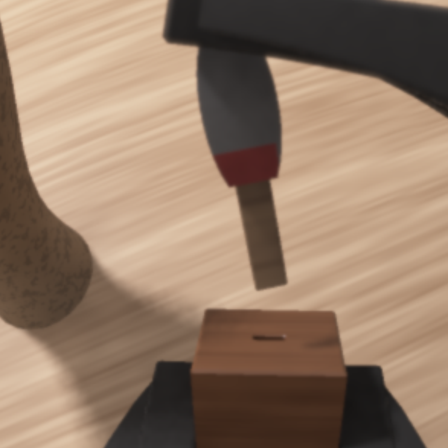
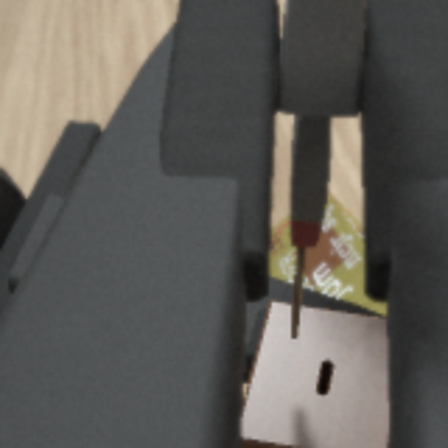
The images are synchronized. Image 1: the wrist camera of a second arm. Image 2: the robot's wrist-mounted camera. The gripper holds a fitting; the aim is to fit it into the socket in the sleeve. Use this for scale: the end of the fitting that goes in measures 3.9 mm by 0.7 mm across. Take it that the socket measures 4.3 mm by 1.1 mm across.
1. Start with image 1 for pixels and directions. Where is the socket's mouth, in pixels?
(269, 337)
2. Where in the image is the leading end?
(271, 286)
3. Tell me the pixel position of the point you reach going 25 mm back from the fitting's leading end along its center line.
(231, 69)
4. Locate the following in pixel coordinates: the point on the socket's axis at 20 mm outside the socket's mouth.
(272, 187)
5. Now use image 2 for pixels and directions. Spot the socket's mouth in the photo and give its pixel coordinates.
(325, 377)
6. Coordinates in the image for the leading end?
(294, 326)
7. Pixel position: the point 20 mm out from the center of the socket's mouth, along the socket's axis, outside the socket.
(334, 264)
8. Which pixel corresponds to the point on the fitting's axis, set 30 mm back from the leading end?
(318, 70)
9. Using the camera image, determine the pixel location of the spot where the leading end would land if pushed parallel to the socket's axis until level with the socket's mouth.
(292, 373)
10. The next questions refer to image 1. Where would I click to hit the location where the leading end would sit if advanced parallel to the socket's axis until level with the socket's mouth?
(270, 352)
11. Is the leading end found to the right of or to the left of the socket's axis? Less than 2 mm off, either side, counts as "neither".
neither
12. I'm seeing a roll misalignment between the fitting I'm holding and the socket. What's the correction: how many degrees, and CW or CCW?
9° CW
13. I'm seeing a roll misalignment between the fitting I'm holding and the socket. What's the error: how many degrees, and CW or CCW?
9° CCW
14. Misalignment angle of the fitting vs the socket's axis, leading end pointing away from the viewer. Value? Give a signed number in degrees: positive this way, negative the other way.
-1
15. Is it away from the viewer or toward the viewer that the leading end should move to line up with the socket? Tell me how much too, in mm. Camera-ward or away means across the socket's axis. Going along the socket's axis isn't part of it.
away, 3.4 mm
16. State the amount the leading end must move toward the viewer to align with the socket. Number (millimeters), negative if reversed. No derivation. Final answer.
-3.4
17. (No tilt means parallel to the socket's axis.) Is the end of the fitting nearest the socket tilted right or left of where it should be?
right
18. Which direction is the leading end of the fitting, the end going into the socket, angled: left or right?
right
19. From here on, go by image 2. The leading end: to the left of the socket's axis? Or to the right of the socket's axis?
left
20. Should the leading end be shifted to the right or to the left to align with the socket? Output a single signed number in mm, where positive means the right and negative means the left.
3.4
